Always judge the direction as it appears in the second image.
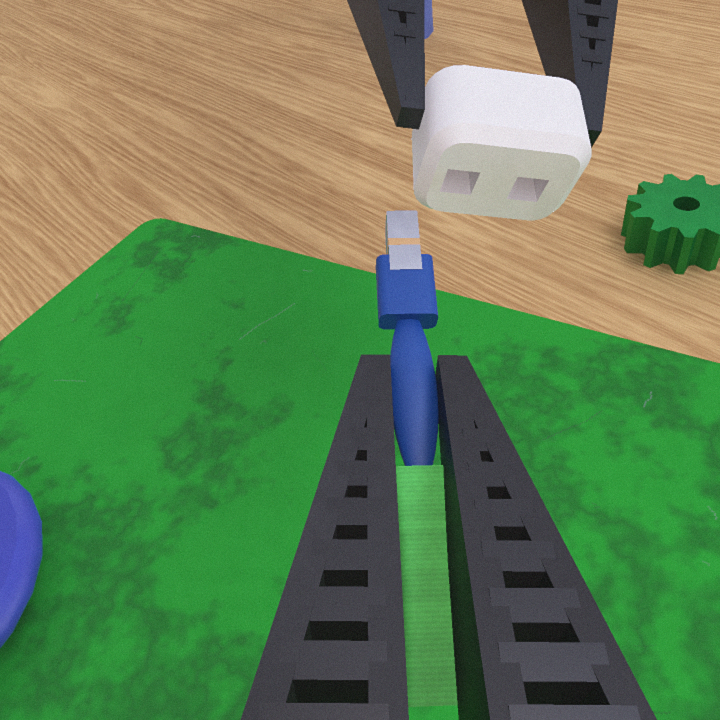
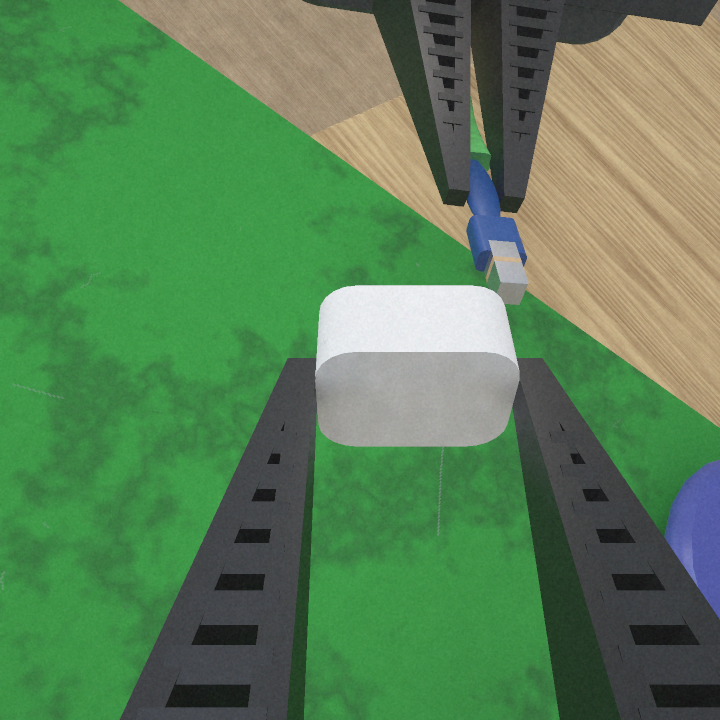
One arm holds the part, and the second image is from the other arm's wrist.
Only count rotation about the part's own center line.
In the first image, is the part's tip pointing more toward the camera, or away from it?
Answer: Away
